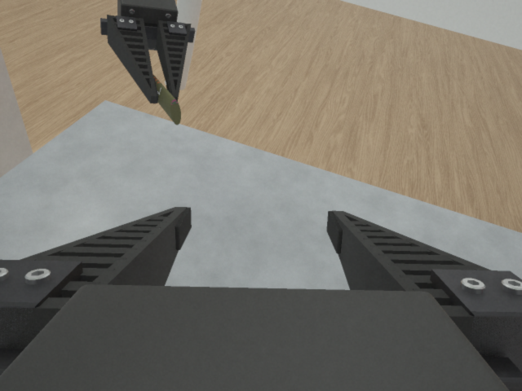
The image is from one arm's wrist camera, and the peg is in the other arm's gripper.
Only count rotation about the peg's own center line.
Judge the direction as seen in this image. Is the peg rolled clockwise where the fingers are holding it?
No

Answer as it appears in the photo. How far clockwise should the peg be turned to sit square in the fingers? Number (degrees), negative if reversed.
+9.8

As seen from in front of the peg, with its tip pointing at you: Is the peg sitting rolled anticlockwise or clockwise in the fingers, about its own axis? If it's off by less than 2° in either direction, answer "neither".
Anticlockwise

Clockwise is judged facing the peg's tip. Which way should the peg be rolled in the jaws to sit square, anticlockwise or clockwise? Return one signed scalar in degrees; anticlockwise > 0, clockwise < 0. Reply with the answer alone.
-9.8
